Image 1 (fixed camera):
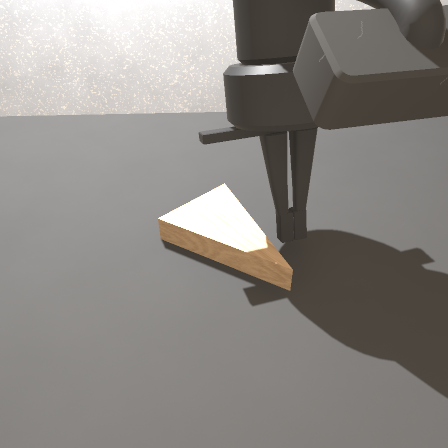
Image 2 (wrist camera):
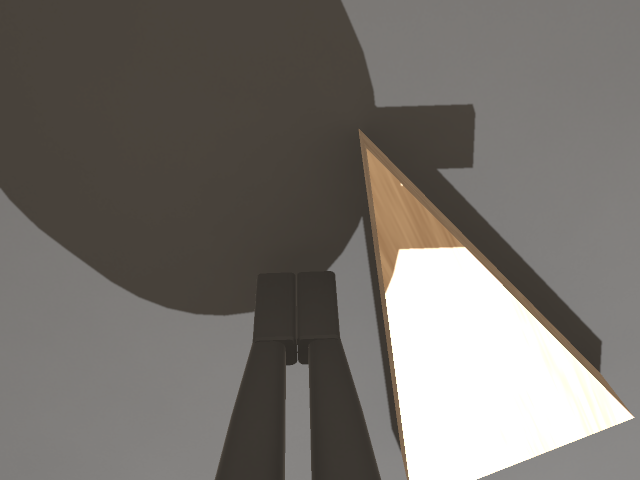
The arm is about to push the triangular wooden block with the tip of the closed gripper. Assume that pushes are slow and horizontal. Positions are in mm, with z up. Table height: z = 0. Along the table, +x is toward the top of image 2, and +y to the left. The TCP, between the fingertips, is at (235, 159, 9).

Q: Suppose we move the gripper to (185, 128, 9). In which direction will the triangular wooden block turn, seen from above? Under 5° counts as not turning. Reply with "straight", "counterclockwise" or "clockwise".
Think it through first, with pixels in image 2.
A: The push goes from (296, 285) to (412, 445).
In image 2, it goes mostly down.
The center of mass is at (467, 352).
The push's line passes left of the center of mass.
Pushing down, left of the center of mass, turns it counterclockwise.
Answer: counterclockwise
